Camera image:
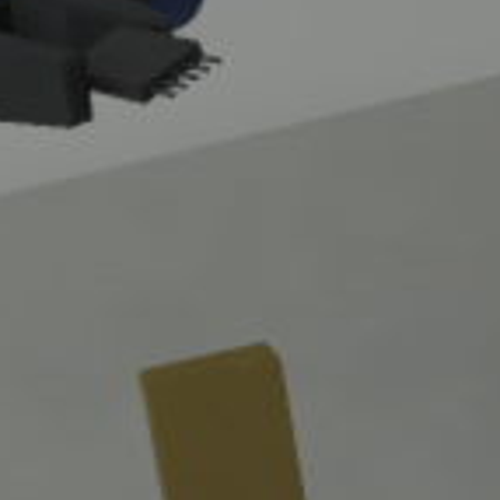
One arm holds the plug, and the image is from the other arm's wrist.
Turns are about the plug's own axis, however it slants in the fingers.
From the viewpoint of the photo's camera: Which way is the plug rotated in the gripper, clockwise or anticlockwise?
anticlockwise
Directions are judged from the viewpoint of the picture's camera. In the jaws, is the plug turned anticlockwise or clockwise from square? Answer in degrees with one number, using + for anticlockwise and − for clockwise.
14
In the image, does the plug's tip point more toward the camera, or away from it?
toward
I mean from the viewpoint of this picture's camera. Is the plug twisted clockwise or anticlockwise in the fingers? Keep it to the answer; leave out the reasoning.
anticlockwise
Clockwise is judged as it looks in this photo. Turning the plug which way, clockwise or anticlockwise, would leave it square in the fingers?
clockwise
